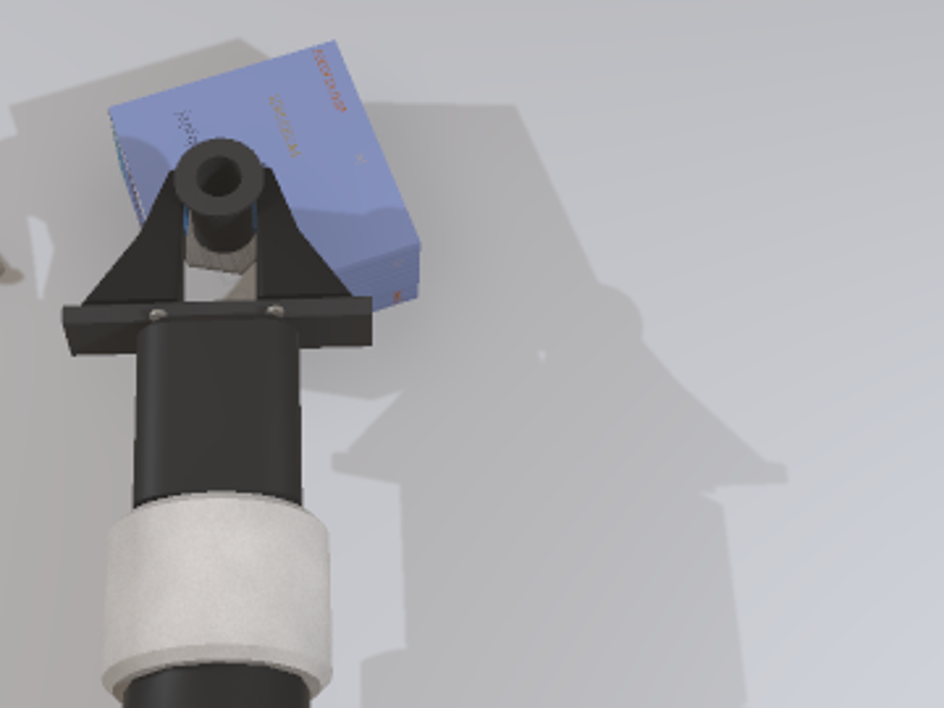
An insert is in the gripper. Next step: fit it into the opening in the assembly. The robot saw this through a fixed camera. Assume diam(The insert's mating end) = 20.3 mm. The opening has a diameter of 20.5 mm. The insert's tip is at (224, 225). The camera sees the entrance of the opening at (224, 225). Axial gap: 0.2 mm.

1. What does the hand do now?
It's lined up and straight, so slide it straight in.
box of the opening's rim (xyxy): [192, 197, 256, 254]
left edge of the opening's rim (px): (192, 229)
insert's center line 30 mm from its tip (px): (219, 178)
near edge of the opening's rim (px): (228, 253)
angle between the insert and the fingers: 90°
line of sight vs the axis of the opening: 29°
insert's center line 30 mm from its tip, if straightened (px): (218, 178)
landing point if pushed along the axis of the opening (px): (224, 225)
